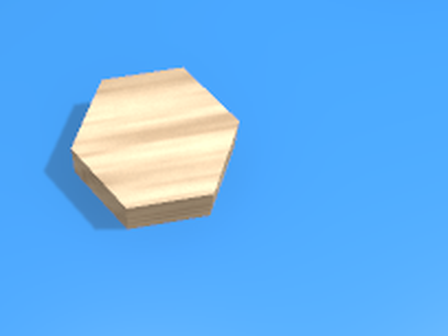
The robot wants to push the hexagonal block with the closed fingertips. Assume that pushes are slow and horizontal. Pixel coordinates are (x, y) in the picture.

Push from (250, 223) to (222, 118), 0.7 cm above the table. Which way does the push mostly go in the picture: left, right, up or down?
up

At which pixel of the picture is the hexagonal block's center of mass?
(155, 147)

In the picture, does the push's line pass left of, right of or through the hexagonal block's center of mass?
Right of it

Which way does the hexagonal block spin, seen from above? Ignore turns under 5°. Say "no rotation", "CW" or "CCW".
CCW
